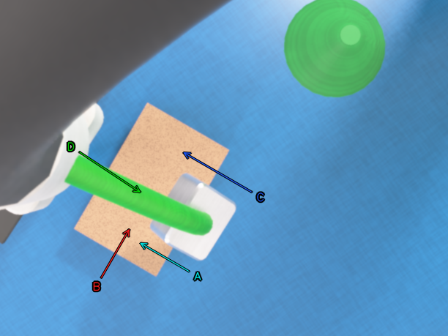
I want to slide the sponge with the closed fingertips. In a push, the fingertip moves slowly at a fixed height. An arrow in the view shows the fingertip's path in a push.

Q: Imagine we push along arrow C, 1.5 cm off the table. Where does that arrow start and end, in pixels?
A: From (251, 191) to (184, 152)

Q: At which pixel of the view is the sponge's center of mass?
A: (152, 188)

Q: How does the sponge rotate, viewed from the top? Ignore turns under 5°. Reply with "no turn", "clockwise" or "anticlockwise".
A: anticlockwise
